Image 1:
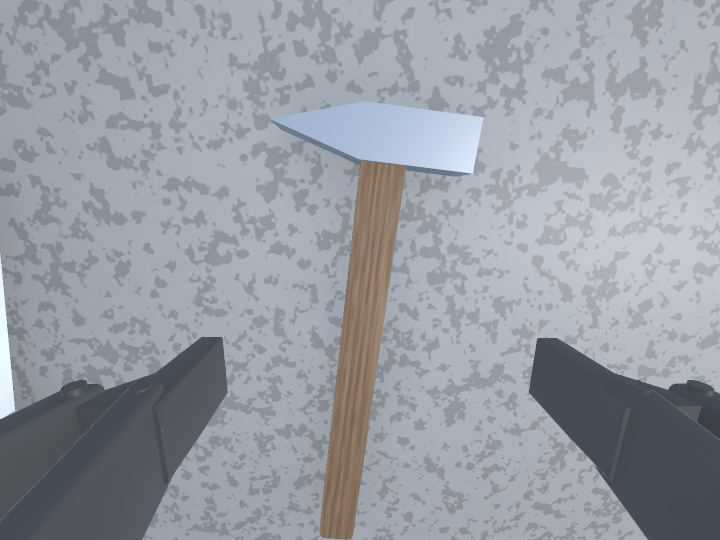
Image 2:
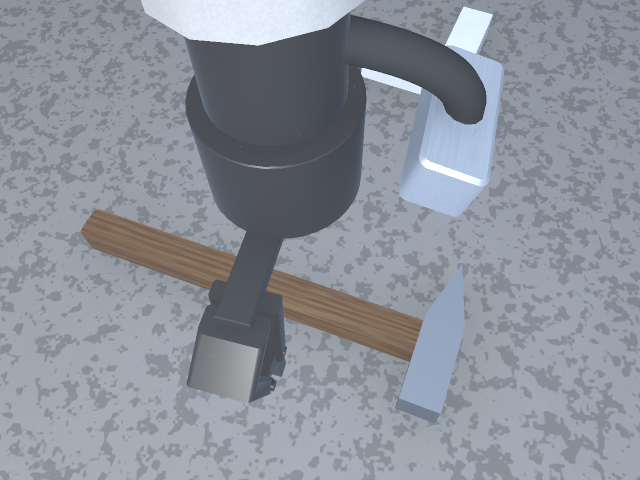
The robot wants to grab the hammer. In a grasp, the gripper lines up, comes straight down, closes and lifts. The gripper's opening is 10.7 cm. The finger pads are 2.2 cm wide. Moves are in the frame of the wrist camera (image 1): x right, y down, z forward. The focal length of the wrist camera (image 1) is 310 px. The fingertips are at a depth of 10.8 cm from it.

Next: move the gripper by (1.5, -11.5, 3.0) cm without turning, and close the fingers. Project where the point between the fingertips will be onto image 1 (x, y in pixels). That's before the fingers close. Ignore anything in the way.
(410, 86)

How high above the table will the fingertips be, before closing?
1.6 cm

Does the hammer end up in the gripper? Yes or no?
No
